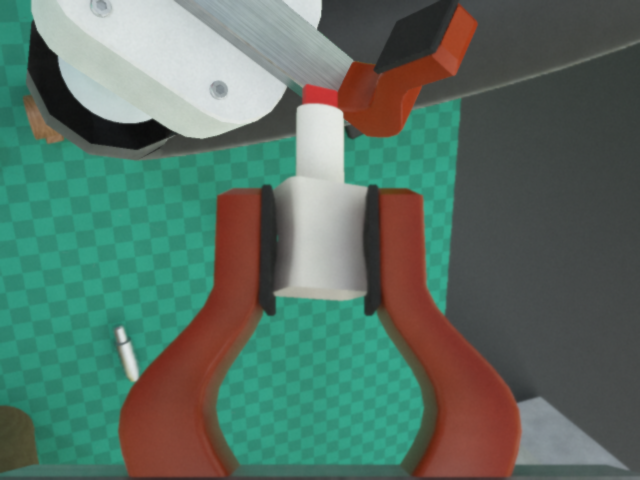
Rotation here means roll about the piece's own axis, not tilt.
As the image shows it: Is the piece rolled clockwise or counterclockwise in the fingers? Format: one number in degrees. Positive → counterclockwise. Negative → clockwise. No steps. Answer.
-25.8

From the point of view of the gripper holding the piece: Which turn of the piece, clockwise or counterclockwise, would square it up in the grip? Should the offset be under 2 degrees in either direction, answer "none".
counterclockwise
